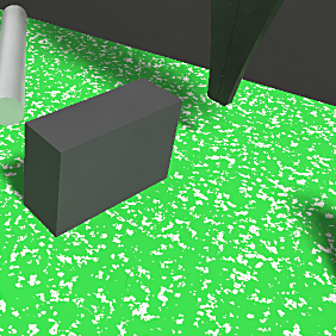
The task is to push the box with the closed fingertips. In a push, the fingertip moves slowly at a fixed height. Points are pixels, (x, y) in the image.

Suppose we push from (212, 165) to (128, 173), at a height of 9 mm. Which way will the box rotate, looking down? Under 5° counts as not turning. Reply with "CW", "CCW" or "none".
CCW
